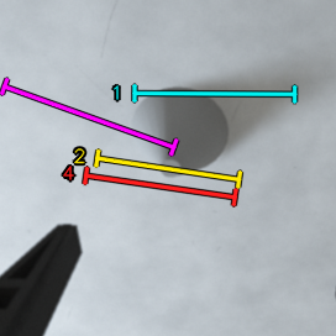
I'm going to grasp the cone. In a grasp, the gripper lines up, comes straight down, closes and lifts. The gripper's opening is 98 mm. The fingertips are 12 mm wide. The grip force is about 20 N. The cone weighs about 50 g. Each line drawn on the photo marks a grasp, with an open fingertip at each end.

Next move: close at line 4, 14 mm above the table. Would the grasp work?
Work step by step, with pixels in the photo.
Open fingertips: (86, 175) and (234, 197)
Way in: clear.
Between the pads: nothing. They close 6 mm to the side of it.
Answer: No
